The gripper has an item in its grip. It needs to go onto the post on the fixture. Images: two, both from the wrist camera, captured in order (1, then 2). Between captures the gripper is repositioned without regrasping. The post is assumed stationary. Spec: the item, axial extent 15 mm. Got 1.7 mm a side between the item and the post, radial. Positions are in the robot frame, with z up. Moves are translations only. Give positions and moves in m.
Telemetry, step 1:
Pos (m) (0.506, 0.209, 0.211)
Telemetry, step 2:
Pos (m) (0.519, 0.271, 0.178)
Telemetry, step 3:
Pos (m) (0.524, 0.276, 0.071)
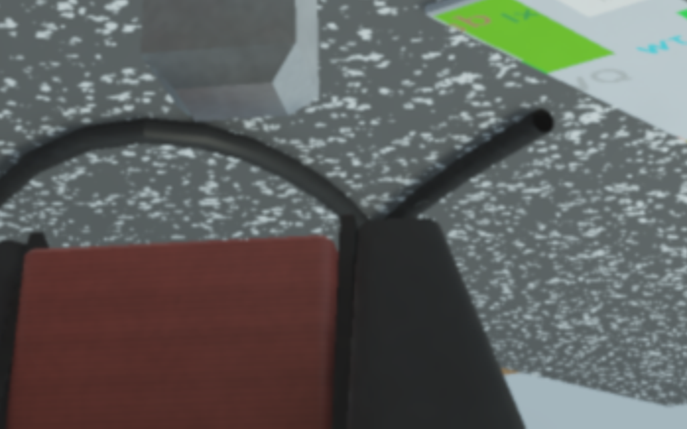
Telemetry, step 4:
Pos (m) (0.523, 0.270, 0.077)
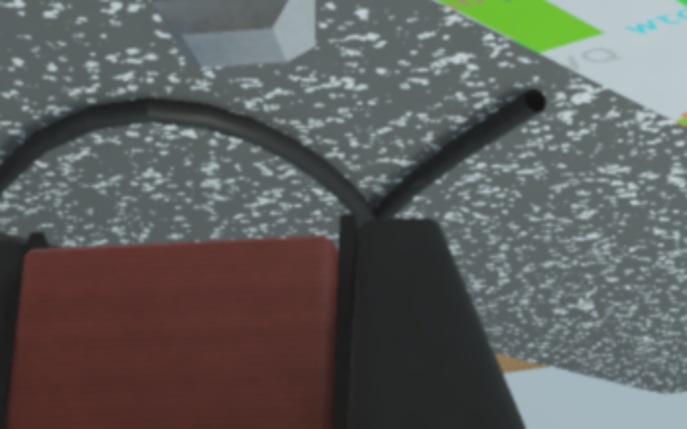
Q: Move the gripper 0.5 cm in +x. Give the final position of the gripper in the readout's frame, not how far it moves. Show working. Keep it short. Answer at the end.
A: Now at (0.523, 0.270, 0.077)
Move by (0.005, 0.000, 0.000)
x: 0.523 + 0.005 = 0.528
y: 0.270 + 0.000 = 0.270
z: 0.077 + 0.000 = 0.077
Final answer: (0.528, 0.270, 0.077)
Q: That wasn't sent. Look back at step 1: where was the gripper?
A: (0.506, 0.209, 0.211)
